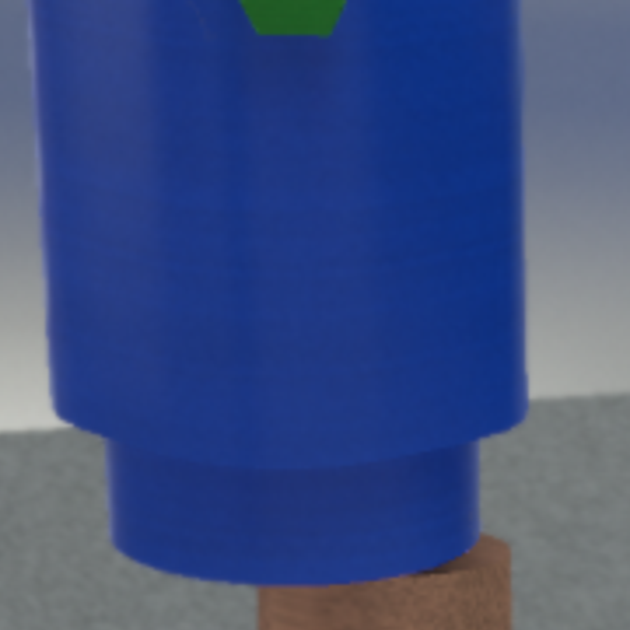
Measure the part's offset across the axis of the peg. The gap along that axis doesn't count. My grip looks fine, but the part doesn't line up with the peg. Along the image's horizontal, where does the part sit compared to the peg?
To the left of it.

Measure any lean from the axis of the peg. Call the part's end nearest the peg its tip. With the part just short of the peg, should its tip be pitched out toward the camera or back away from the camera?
Out toward the camera

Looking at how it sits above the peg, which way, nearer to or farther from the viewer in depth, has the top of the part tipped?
Toward the viewer
